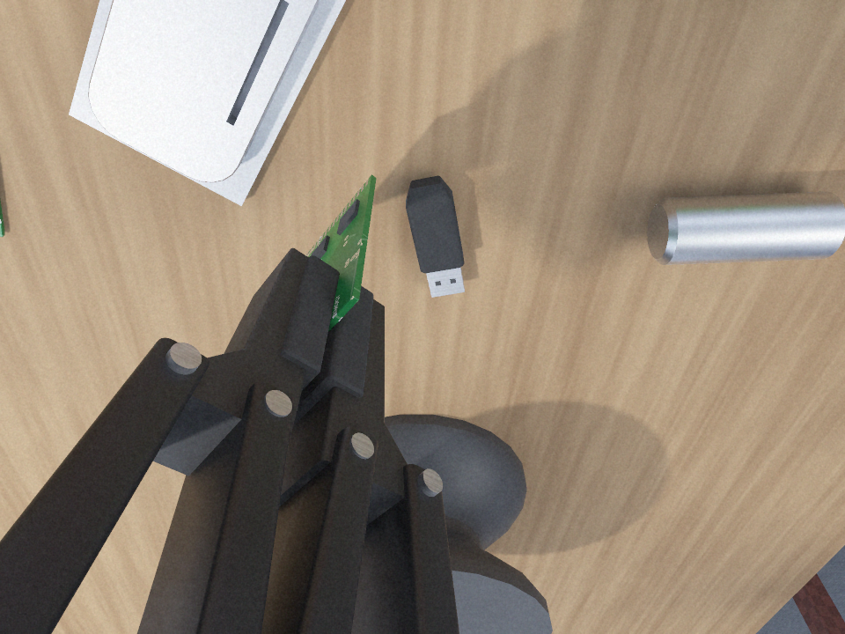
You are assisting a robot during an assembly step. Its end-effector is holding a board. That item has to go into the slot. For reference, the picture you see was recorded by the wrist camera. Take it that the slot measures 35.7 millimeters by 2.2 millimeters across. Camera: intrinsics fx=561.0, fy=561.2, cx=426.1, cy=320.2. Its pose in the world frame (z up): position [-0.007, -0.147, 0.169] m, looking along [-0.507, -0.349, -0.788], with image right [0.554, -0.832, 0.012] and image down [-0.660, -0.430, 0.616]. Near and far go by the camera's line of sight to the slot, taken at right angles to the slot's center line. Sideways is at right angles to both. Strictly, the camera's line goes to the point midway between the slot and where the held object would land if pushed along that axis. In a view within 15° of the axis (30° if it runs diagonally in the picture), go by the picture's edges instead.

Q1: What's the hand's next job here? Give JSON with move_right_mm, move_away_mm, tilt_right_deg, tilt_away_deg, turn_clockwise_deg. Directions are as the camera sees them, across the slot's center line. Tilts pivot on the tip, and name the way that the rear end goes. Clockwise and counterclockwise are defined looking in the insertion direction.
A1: {"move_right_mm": -35.8, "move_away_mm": -24.9, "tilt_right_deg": 0, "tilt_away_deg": 0, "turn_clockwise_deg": -6}
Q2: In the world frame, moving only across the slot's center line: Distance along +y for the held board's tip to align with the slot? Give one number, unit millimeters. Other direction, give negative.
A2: +37
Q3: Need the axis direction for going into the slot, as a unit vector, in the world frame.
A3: [0.00, 0.00, -1.00]
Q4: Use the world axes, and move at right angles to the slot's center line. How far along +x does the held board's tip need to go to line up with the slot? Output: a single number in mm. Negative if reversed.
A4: +23
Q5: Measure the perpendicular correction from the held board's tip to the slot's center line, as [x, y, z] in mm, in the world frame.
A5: [22.7, 37.2, 0.0]
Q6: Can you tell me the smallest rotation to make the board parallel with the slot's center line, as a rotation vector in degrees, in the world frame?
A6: [0, 0, 0]
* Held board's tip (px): (337, 220)
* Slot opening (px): (255, 66)
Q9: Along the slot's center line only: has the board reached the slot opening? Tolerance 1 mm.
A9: No
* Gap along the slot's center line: 9 mm
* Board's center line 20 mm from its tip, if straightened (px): (329, 256)
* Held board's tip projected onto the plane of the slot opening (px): (341, 205)
